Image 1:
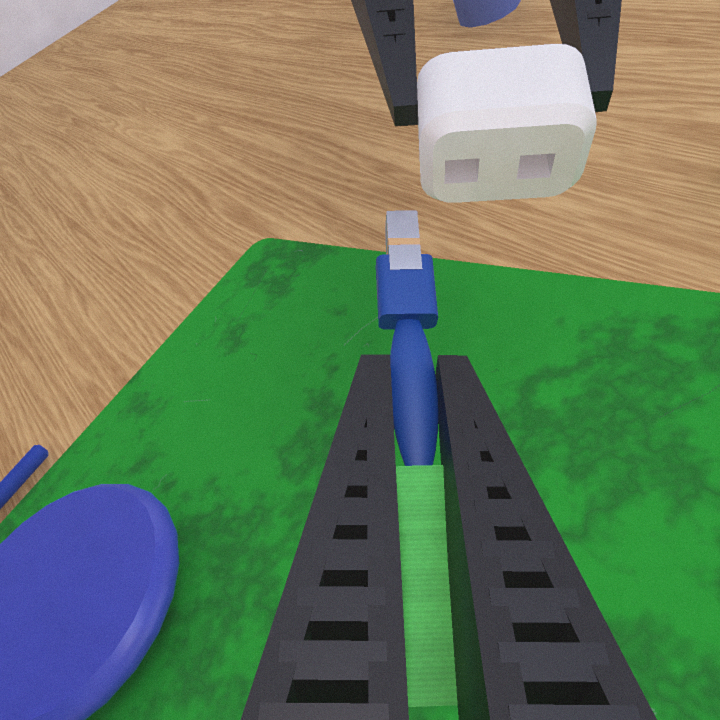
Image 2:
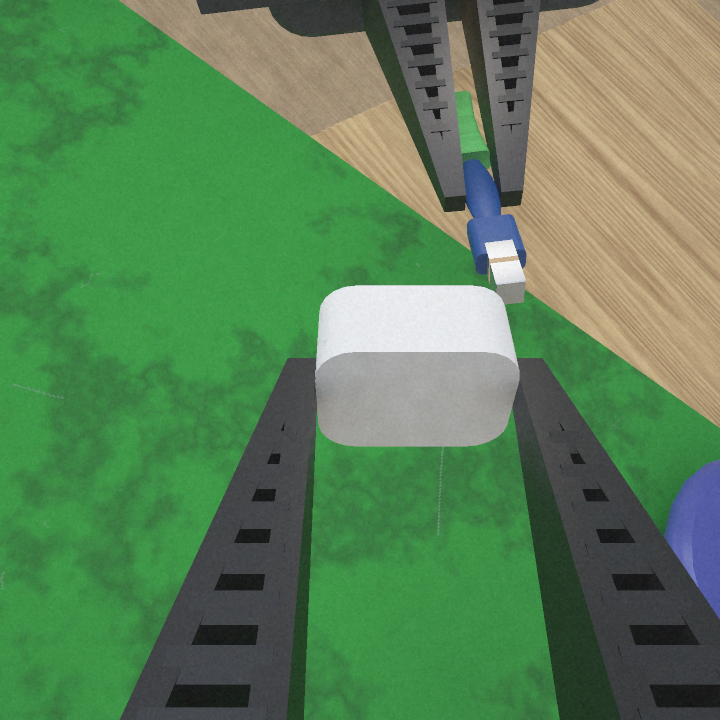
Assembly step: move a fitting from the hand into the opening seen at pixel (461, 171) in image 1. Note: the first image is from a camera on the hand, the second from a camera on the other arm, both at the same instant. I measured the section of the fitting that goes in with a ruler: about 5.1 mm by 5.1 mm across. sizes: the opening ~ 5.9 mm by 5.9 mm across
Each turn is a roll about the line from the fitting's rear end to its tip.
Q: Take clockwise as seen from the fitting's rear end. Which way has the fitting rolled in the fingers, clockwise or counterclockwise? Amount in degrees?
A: 1 degree clockwise
